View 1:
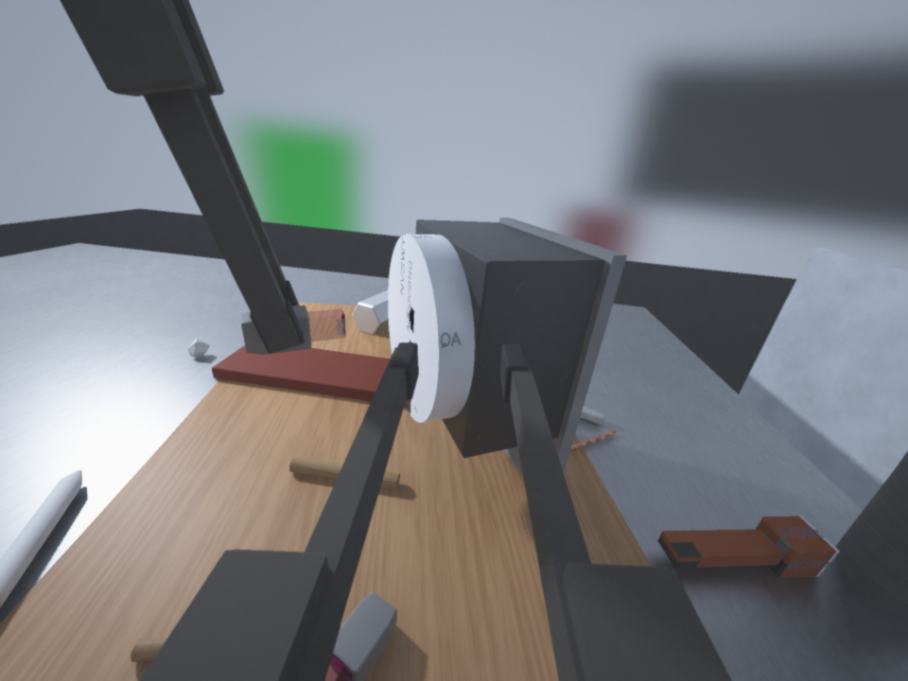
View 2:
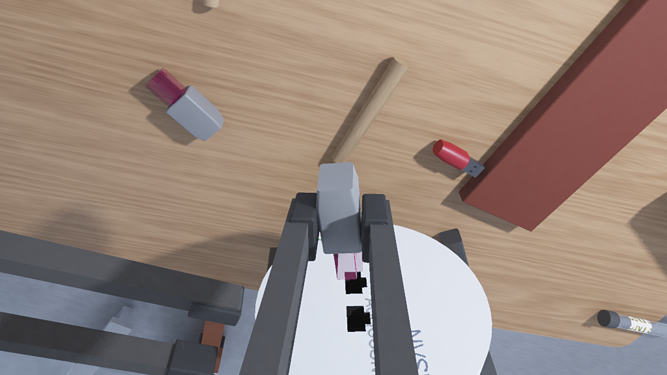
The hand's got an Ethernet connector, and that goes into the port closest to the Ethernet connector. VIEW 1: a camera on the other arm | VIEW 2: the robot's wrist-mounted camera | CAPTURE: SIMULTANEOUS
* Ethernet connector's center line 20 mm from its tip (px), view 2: [341, 225]
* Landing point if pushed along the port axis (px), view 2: [346, 323]
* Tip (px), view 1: [343, 323]
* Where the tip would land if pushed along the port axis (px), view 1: [414, 318]
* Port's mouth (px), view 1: [412, 319]
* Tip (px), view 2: [347, 267]
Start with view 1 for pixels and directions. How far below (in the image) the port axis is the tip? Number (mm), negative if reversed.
-0.5
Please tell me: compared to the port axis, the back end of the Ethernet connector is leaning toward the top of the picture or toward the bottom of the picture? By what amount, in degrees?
2° down
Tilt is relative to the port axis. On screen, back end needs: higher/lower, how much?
Higher, 2°
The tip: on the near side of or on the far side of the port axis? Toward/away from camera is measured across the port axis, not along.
Near side
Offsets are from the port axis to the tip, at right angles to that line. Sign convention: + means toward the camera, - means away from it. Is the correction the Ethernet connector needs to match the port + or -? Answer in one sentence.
The correction is -.
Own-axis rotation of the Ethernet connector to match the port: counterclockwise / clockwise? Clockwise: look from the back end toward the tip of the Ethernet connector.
Counterclockwise
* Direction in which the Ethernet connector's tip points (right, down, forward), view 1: [0.89, -0.12, 0.44]
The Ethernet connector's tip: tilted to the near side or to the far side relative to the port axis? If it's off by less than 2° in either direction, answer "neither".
Far side
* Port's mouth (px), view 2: [355, 318]
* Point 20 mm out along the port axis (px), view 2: [356, 286]
